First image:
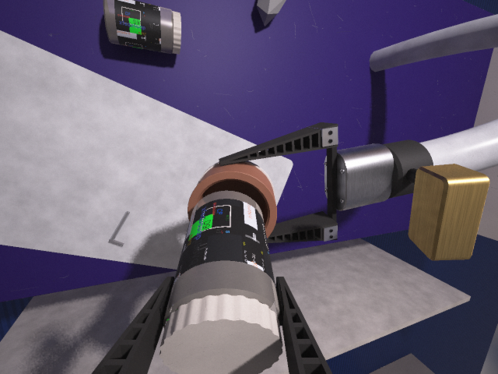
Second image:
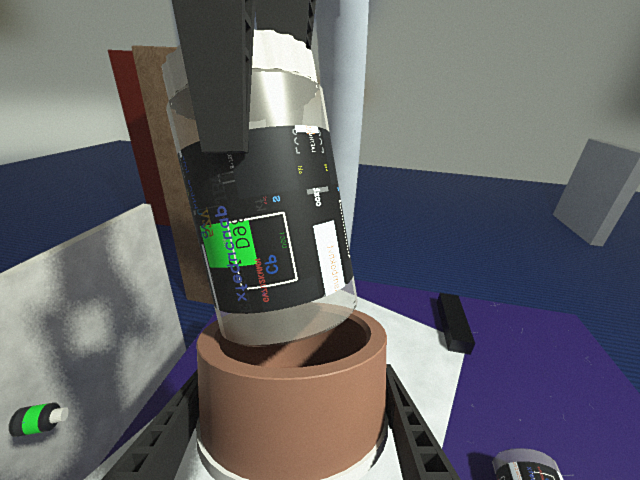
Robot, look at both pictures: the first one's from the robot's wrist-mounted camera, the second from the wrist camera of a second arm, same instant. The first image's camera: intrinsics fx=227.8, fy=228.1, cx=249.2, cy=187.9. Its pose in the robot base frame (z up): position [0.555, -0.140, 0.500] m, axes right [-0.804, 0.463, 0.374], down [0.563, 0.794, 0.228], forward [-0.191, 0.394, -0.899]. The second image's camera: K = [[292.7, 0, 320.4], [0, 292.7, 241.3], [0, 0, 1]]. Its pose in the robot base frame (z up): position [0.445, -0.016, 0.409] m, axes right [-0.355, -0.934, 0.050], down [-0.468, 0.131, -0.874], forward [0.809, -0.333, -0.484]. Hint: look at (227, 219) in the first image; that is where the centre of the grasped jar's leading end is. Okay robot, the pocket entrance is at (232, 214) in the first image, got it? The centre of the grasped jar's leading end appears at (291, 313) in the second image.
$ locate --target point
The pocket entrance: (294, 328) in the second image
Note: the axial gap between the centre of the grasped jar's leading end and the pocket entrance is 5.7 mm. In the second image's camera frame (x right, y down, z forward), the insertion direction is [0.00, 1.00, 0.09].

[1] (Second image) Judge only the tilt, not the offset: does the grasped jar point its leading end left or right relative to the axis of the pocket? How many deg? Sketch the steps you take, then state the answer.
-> Leading end at (291, 313)
50 mm back along its center line: (270, 209)
If it were straight, that would be at (290, 208)
The difference has a component of 19.9 px left
At about 2.21 px/mm, that's 19.9 / 2.21 = 9.0 mm
Its back end leans asin(9.0 / 50) = 10° that way, so its leading end points right
So: 10° right
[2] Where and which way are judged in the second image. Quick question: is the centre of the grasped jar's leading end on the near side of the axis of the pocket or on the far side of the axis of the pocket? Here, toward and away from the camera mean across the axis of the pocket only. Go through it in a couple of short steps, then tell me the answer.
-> The second image: leading end at (291, 313), pocket at (294, 328)
The first image: leading end at (227, 219), pocket at (232, 214)
Let g be the gap along the axis, d the offset away from the second image's camera, and s the offset to the right in the second image
s ≈ -1.5 mm
In the second image it looks 7.0 mm out along the axis: 0.93 g + 0.37 d = 7.0
In the first image it looks -3.4 mm across the axis (right is positive): -0.91 d - 0.41 s = -3.4
Solving: g = 5.8 mm, d = 4.4 mm
So: far side
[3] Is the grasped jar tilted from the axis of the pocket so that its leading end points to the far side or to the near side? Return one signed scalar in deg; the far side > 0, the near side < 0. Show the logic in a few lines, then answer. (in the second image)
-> If it were straight, the grasped jar would be seen about 71° from end-on
It's seen about 69° from end-on
Its back end leans 71 - 69 = 2° to the near side, so its leading end points to the far side
So: +2
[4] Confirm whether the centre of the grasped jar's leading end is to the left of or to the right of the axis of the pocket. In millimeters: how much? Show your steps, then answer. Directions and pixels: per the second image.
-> Leading end at (291, 313), pocket at (294, 328)
Gap along the axis ≈ 5.7 mm
Pushed straight in, it lands at (291, 325)
Its miss has a component of 3.1 px left
Scale that way ≈ 2.13 px/mm
Offset = 3.1 / 2.13 = 1.5 mm
So: 1.5 mm left
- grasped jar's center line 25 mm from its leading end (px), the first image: (226, 238)
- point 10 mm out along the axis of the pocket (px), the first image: (231, 219)
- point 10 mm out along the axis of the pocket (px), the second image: (294, 307)
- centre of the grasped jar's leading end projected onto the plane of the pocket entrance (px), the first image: (228, 216)
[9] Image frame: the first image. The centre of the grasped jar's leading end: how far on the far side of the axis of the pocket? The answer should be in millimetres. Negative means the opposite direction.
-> +3.2
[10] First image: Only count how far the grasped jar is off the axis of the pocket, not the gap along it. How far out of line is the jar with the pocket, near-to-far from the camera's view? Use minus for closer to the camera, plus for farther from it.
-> +3.2 mm
